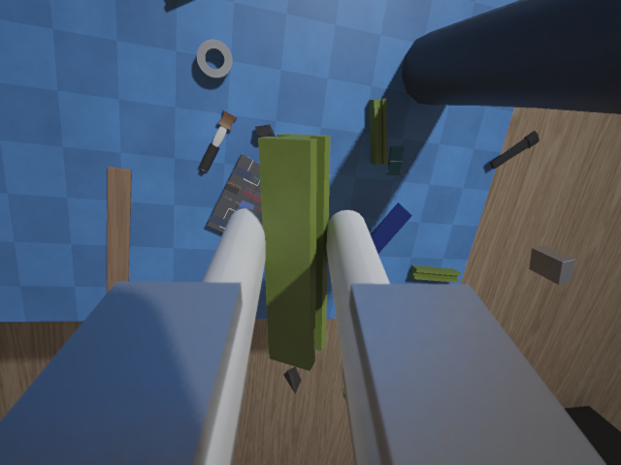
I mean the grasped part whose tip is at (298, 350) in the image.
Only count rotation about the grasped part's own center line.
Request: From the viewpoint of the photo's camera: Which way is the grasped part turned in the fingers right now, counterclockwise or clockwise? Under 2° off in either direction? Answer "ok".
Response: Clockwise
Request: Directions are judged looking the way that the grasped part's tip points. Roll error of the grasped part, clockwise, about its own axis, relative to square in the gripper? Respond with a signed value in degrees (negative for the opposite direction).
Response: 24.4
